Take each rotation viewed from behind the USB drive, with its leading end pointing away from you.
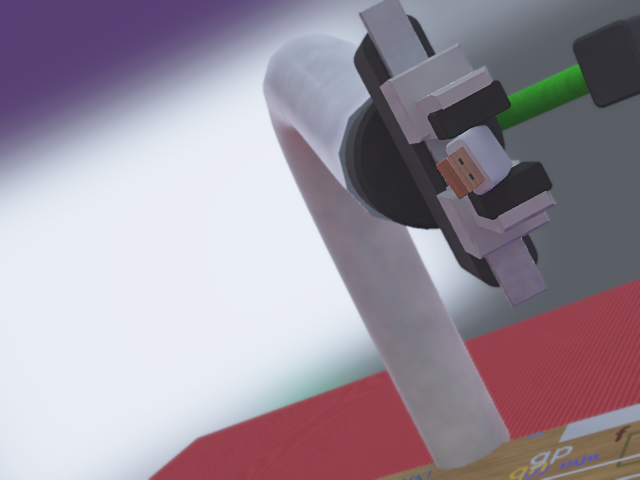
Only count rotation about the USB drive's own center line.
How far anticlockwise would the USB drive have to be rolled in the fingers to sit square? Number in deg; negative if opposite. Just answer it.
+8

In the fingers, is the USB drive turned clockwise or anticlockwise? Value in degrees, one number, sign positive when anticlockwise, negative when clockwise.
-8
